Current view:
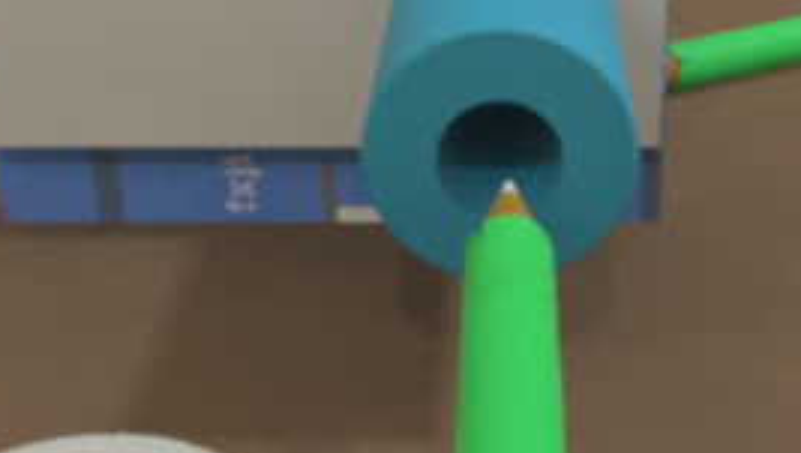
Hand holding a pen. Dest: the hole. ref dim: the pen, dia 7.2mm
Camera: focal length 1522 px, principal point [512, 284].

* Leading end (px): [508, 185]
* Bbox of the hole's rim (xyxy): [436, 101, 563, 217]
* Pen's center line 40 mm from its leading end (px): [510, 432]
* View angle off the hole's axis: 23.8 degrees
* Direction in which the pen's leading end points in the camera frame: [0.00, -0.47, 0.88]
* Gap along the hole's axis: 1 mm
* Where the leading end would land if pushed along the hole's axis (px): [508, 179]
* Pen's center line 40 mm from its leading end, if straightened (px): [507, 435]
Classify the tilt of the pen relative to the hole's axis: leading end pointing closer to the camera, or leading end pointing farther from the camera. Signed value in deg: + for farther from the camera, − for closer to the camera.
0.3
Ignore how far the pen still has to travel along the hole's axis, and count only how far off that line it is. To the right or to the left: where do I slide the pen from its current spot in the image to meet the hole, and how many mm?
To the left, 1 mm
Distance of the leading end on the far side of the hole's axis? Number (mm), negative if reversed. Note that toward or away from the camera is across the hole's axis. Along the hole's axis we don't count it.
2
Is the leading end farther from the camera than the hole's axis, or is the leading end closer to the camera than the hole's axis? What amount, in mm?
Farther, 2 mm
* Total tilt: 0.4 degrees
